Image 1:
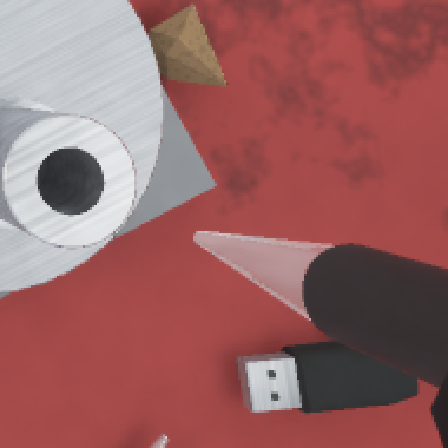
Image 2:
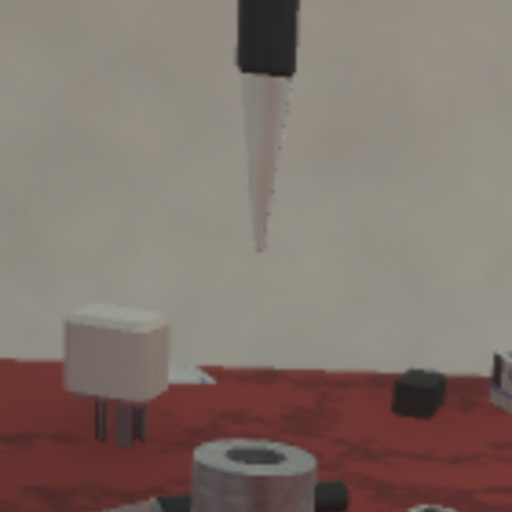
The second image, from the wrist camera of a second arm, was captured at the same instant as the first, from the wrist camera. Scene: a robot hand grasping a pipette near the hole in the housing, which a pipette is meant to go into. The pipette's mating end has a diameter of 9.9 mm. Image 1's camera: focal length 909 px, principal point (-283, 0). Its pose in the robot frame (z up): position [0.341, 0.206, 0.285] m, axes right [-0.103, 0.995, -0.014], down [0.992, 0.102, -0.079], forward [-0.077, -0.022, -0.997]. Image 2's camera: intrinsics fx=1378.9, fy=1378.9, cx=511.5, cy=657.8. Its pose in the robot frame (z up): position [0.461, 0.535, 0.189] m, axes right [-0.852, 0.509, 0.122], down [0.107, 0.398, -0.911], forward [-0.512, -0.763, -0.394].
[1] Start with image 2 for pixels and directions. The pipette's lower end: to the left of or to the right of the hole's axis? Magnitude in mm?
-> Left, 1.4 mm
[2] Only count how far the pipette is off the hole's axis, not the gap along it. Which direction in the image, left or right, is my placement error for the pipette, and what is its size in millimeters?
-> Left, 1.4 mm
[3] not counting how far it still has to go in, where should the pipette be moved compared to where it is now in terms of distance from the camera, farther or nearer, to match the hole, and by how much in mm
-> farther, 3.9 mm
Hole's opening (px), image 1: (70, 181)
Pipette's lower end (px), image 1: (200, 237)
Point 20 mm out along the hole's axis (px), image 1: (114, 195)
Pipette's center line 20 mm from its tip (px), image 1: (284, 268)
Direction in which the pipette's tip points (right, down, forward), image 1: [0.02, 0.07, 1.00]
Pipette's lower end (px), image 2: (258, 249)
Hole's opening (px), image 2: (255, 456)
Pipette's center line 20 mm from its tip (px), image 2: (263, 139)
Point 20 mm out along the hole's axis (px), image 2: (260, 360)
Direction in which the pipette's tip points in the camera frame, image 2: [-0.11, 0.91, 0.40]
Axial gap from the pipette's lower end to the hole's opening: 42.2 mm
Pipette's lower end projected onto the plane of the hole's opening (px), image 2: (248, 460)
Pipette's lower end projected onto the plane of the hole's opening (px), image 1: (86, 197)
